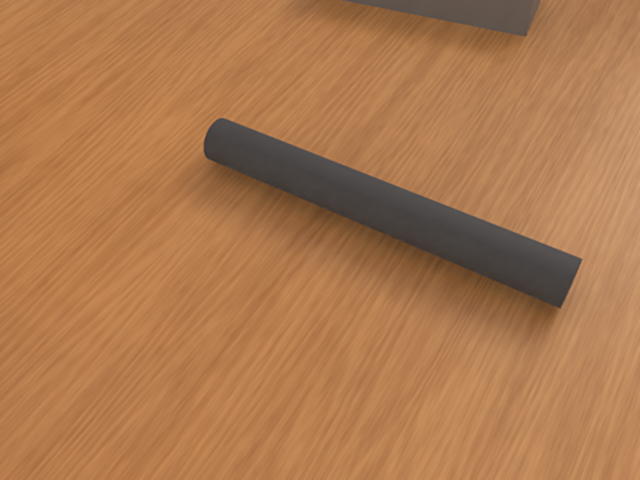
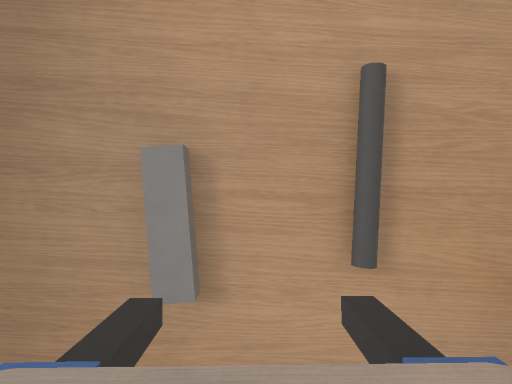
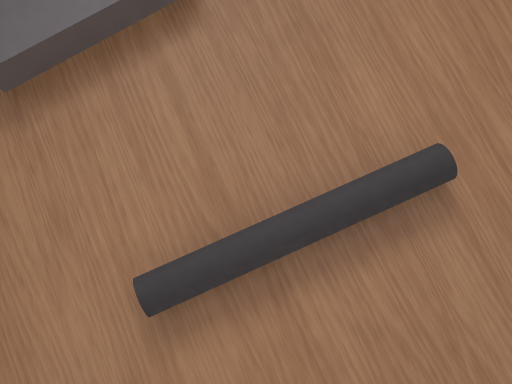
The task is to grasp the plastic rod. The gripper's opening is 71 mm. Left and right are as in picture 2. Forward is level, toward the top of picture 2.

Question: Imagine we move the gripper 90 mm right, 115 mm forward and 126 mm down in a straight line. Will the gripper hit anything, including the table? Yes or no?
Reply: No
